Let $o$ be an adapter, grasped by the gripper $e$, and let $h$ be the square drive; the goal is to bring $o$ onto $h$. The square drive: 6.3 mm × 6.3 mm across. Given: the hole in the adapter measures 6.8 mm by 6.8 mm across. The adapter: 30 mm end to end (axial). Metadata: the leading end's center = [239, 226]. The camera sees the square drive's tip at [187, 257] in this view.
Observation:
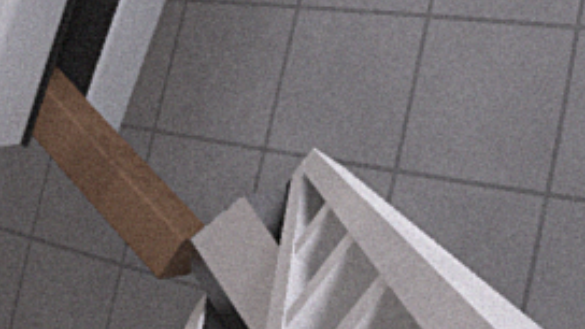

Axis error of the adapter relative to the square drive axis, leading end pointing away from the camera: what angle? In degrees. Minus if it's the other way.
-1

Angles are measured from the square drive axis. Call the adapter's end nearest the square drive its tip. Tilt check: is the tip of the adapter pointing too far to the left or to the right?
right

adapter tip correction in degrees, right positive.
-10

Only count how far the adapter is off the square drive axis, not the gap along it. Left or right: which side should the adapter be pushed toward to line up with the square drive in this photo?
left

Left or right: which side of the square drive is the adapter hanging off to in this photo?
right

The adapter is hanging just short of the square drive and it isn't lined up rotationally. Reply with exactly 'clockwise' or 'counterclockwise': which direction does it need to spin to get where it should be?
counterclockwise
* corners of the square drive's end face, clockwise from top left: [184, 239], [216, 235], [190, 274], [156, 279]
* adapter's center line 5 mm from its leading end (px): [262, 261]
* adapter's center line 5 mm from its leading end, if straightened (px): [268, 256]
